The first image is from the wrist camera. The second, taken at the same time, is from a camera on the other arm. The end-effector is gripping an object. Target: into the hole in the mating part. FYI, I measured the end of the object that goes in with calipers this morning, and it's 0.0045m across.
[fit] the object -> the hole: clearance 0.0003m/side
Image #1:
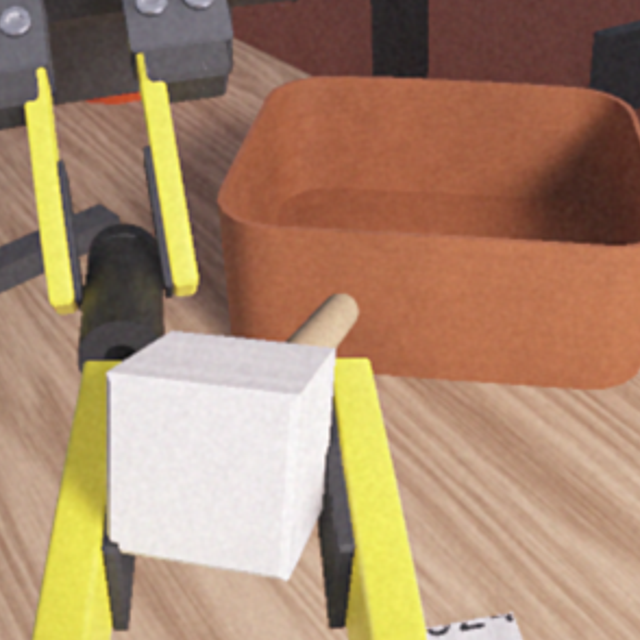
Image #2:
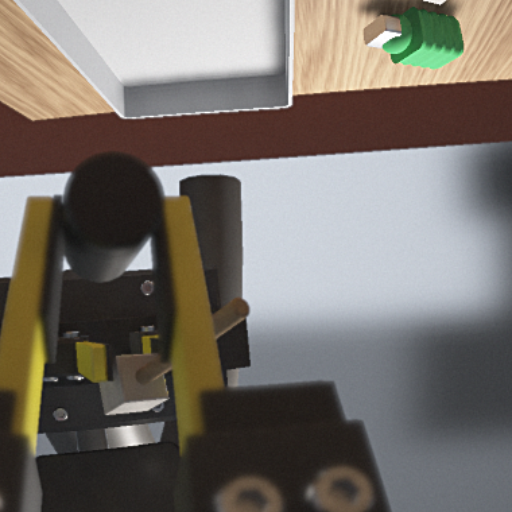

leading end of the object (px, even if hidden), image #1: (340, 310)
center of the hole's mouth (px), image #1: (121, 360)
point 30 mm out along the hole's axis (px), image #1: (119, 500)
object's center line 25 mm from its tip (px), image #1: (301, 356)
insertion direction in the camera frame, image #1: [-0.08, -0.50, 0.86]
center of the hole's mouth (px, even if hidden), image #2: (98, 247)
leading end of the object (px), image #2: (242, 306)
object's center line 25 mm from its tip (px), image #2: (182, 349)
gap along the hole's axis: 11 mm
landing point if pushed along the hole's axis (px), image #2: (259, 301)
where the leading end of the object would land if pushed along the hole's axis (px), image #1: (326, 271)
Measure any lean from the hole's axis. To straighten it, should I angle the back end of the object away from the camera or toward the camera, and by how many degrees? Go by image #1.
Away from the camera, 21 degrees
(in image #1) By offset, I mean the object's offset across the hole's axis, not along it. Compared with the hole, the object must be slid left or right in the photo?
Left
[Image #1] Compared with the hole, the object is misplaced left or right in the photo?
Right
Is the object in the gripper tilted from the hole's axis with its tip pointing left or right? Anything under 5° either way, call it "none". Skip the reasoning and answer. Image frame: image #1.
right
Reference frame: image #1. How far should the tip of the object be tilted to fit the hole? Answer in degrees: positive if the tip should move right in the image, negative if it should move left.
-18°
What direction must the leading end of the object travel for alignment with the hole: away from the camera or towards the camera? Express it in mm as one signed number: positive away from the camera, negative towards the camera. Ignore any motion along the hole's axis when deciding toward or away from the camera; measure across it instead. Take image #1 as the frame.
+9
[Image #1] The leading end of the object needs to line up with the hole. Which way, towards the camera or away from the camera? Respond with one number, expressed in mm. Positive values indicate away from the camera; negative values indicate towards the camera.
+9
